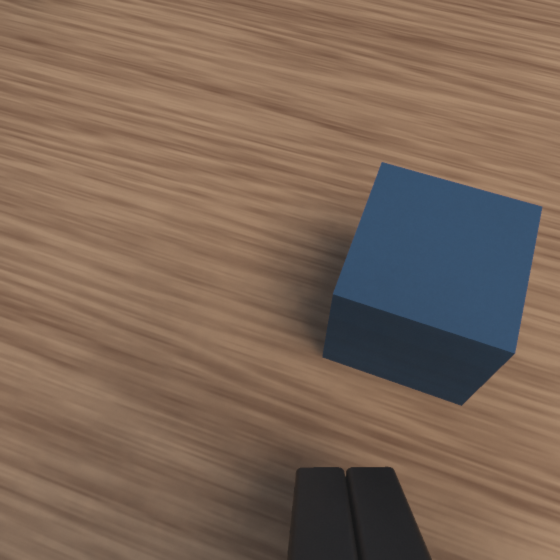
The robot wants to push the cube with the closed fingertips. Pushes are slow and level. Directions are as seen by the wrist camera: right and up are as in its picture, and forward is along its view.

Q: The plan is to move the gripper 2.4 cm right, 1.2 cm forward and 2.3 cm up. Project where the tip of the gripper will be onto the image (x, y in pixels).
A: (466, 344)

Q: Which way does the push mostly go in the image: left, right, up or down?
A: up

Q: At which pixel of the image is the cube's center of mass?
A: (423, 288)

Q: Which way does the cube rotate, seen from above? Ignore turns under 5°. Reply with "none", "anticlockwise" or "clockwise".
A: anticlockwise
